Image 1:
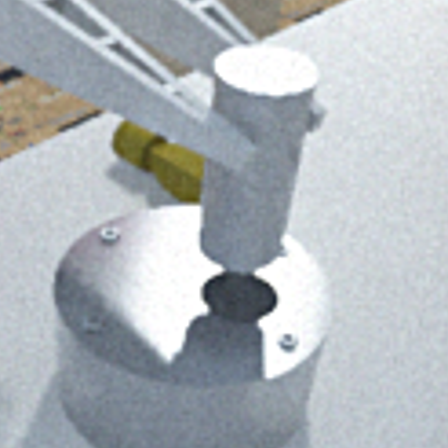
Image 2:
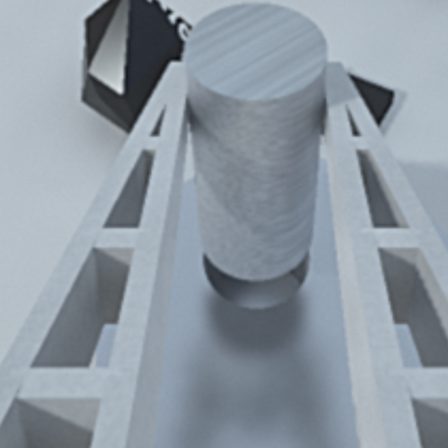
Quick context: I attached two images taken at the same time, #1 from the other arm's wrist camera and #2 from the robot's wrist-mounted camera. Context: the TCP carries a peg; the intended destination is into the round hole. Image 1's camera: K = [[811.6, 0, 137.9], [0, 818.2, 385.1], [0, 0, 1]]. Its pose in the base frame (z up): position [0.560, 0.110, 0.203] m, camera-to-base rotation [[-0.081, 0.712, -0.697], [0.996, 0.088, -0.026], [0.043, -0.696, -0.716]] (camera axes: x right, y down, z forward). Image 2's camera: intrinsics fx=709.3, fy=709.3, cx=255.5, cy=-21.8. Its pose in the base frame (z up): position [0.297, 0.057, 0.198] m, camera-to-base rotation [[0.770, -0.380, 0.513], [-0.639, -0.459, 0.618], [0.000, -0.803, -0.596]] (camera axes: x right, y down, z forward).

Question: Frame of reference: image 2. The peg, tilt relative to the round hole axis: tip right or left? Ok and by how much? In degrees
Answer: 0 deg
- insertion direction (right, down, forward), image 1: [-0.04, 0.70, 0.72]
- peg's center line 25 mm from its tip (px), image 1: (250, 172)
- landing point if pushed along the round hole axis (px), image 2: (256, 268)
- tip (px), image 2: (256, 226)
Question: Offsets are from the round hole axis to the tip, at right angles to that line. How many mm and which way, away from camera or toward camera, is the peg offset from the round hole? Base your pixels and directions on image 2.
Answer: 3.2 mm toward the camera.
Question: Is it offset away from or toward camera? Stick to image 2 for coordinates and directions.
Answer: Toward
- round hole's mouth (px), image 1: (239, 294)
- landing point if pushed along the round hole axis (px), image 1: (231, 290)
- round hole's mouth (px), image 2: (256, 256)
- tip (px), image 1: (238, 246)
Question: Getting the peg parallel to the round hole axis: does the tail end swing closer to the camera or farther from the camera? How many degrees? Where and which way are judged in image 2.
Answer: 0 deg
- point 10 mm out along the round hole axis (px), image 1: (243, 269)
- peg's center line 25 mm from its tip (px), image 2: (256, 154)
